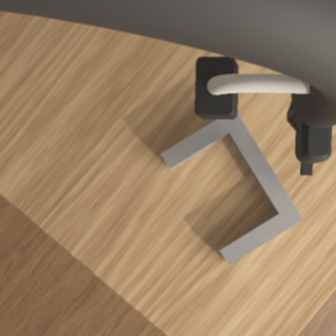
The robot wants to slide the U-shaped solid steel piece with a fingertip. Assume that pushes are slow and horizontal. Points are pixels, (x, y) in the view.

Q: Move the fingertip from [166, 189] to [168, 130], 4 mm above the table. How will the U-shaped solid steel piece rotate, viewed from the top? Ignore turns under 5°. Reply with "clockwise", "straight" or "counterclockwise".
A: clockwise
